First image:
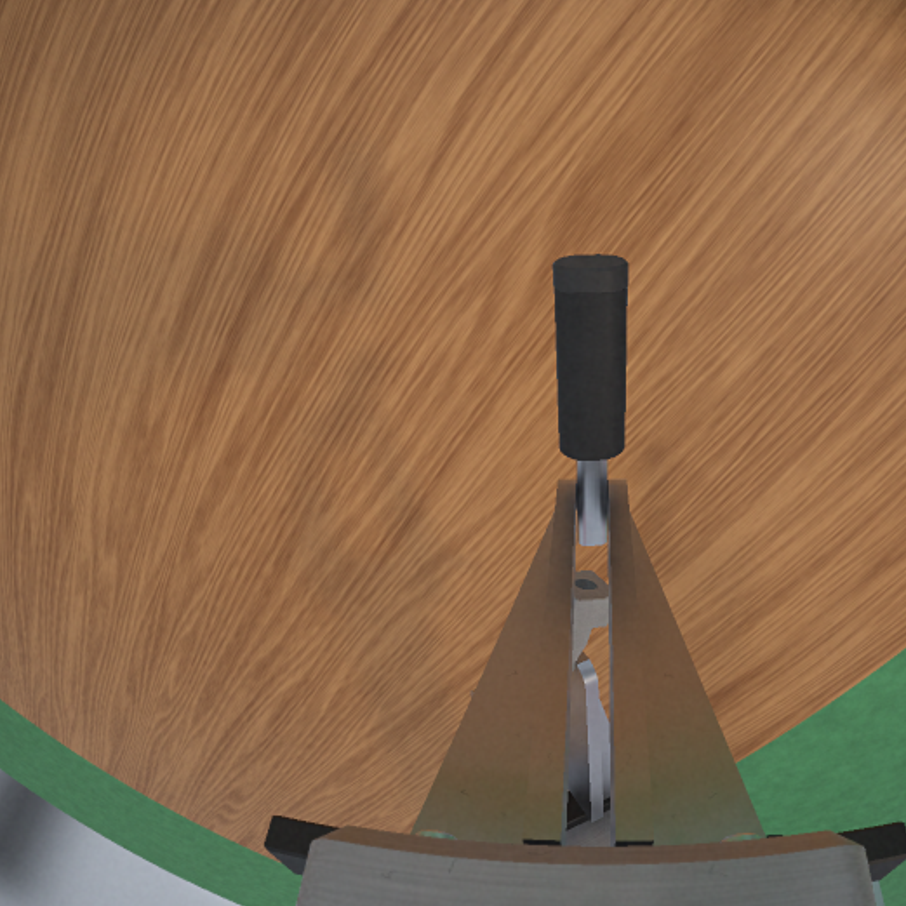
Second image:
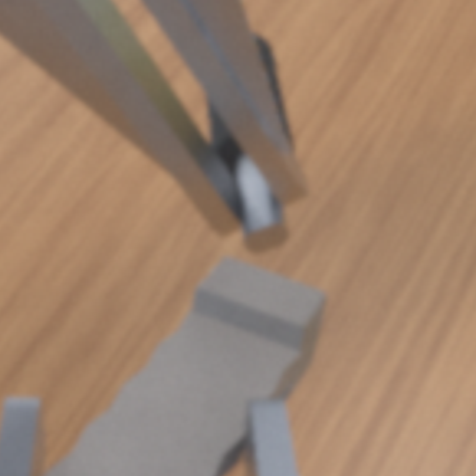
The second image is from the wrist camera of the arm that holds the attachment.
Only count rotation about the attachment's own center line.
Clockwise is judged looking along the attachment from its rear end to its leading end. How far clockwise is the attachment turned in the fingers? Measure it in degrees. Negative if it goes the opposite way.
6

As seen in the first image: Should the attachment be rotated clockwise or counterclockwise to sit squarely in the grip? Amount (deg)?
6° clockwise

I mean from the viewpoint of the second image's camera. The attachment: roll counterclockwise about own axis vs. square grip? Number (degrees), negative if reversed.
-6

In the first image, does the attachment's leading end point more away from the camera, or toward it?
Toward
